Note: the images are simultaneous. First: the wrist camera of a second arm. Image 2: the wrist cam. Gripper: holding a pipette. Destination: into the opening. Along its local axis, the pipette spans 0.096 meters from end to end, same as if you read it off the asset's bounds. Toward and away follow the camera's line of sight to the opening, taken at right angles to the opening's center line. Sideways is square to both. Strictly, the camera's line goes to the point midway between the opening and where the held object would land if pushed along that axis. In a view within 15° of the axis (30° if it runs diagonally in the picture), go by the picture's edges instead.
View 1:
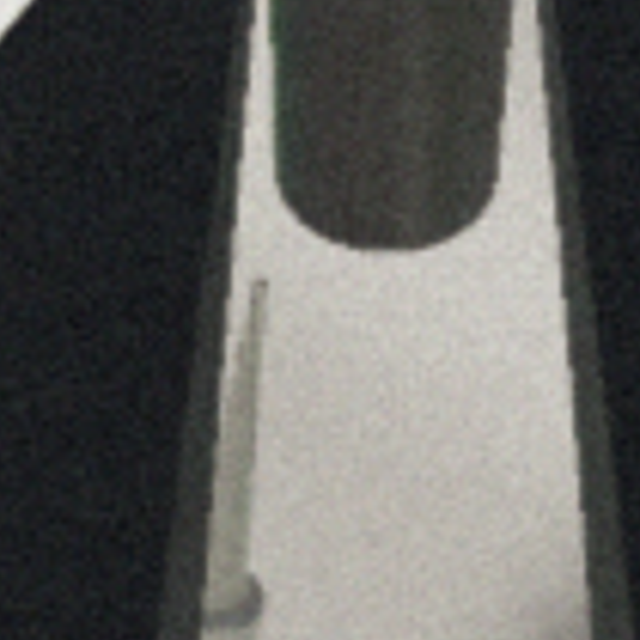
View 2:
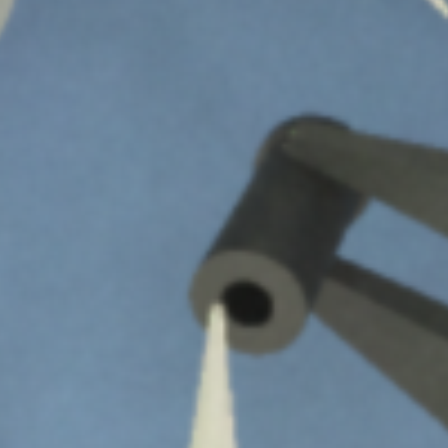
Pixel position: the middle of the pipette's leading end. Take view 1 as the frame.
[260, 280]
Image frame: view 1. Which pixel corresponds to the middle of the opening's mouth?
[386, 168]
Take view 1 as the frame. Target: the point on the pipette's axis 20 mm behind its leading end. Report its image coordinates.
[236, 445]
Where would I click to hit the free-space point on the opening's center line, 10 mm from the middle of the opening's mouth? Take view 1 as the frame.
[383, 248]
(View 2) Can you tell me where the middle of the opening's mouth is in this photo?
[247, 304]
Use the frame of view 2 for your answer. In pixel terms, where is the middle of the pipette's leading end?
[217, 309]
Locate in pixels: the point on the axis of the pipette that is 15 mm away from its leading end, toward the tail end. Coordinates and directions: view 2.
[215, 373]
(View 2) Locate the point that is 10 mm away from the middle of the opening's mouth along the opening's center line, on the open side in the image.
[228, 340]
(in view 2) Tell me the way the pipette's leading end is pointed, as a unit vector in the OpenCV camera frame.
[0.03, -0.63, 0.77]
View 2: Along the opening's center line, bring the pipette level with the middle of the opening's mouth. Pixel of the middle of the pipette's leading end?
[255, 239]
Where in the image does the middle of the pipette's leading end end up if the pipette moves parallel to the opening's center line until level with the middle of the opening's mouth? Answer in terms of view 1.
[254, 133]
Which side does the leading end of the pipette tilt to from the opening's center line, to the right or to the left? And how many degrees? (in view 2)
14.0 degrees left
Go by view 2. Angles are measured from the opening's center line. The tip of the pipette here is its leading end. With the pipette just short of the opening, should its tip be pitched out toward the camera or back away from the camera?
Out toward the camera
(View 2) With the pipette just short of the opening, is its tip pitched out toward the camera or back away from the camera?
Back away from the camera
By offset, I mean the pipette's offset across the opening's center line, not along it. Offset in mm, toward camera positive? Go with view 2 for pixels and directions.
11 mm
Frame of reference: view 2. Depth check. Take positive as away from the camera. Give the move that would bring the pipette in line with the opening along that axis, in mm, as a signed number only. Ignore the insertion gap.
+11
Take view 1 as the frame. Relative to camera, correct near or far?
Near
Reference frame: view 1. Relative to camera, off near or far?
Far
